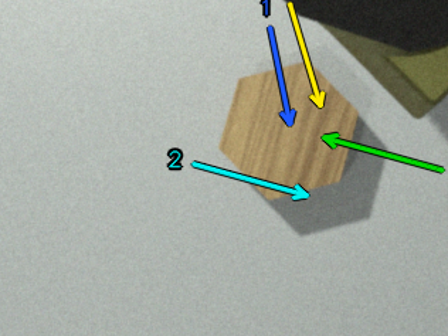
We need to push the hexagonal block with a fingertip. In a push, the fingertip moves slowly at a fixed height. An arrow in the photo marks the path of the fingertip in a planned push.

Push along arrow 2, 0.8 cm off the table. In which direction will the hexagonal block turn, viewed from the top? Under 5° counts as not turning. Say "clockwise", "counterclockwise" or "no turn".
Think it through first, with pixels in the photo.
The push goes from (193, 164) to (306, 195).
In the photo, it goes mostly right.
The center of mass is at (290, 131).
The push's line passes below the center of mass.
Pushing right, below the center of mass, turns it counterclockwise.
Answer: counterclockwise
